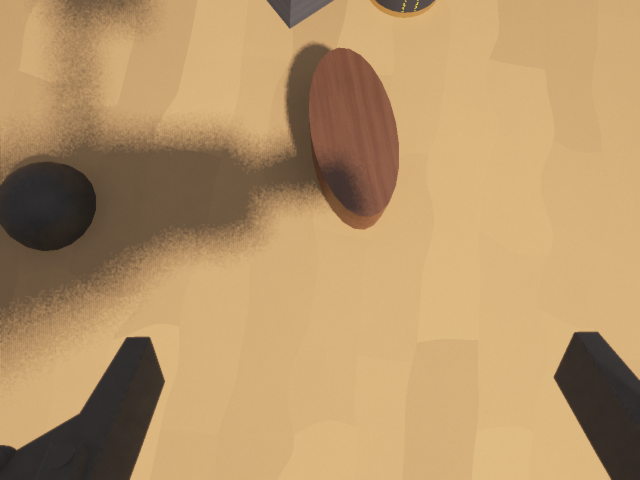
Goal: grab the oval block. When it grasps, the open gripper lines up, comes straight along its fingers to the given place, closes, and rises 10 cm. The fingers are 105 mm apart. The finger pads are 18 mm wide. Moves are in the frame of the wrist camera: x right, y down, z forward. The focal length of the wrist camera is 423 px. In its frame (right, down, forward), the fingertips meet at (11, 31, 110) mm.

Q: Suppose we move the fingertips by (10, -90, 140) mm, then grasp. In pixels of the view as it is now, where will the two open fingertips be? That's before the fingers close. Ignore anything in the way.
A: (266, 139) and (443, 137)

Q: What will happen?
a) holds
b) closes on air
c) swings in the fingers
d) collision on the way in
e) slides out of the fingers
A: a

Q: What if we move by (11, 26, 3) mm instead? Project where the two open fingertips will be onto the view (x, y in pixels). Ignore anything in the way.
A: (204, 455) and (599, 451)

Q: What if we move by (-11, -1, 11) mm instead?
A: (134, 344) and (501, 340)
